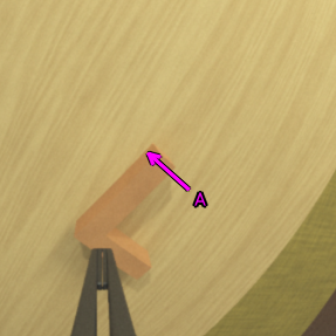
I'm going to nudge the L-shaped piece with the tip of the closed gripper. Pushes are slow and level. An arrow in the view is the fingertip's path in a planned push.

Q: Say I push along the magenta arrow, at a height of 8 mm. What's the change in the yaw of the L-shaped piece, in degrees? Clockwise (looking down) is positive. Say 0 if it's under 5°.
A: -19
